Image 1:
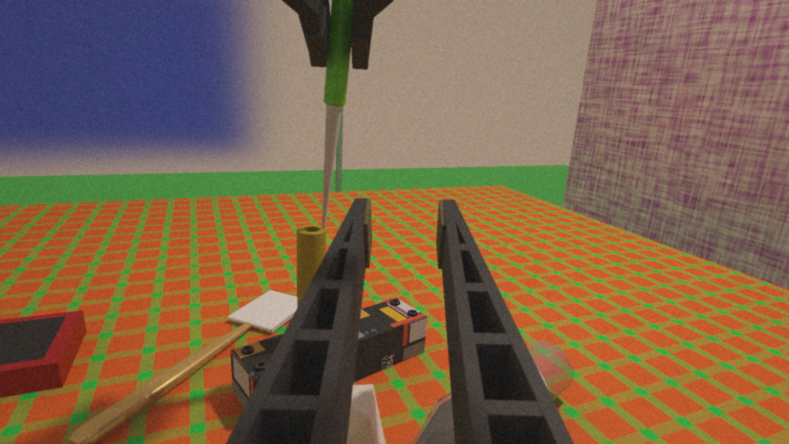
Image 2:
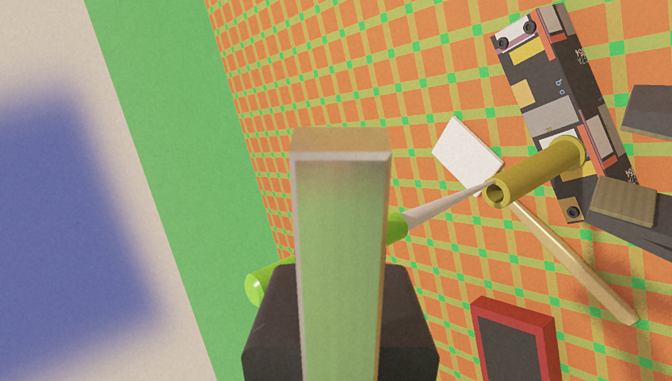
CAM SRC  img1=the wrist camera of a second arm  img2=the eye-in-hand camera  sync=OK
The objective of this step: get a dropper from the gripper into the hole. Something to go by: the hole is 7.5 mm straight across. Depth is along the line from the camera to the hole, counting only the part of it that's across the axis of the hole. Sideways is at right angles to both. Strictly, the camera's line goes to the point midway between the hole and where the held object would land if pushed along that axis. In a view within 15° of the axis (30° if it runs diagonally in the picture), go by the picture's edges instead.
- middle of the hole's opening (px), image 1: x=311, y=229
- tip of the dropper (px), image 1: x=323, y=228
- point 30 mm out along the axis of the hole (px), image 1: x=311, y=158
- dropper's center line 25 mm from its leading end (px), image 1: x=328, y=170
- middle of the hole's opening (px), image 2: x=494, y=193
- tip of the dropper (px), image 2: x=493, y=181
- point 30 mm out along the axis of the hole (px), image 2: x=442, y=223
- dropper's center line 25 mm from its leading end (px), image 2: x=451, y=200
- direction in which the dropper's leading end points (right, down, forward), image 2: [0.76, -0.27, 0.59]
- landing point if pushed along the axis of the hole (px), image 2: x=493, y=181
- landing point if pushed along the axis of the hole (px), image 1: x=323, y=228
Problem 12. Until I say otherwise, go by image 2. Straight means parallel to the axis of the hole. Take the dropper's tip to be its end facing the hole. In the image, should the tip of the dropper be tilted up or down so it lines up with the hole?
up
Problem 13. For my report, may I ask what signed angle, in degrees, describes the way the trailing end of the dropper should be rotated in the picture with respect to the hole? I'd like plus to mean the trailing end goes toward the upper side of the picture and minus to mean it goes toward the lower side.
-2°
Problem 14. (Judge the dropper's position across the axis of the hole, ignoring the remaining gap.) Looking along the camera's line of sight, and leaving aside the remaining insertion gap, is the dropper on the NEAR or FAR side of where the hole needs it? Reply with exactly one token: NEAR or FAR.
NEAR
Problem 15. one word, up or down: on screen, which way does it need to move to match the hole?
down
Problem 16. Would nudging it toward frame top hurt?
Yes
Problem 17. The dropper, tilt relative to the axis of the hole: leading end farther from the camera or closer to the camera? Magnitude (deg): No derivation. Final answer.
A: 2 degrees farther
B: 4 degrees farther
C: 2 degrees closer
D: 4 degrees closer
B
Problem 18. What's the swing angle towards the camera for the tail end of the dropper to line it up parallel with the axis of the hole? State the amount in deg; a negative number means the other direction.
-4
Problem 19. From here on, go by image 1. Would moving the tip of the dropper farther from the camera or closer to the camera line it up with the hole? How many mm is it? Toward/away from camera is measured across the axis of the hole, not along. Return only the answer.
0.8 mm closer
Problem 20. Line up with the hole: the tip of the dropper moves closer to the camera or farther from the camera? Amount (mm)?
0.8 mm closer
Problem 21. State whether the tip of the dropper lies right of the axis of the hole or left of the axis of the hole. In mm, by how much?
4.9 mm right
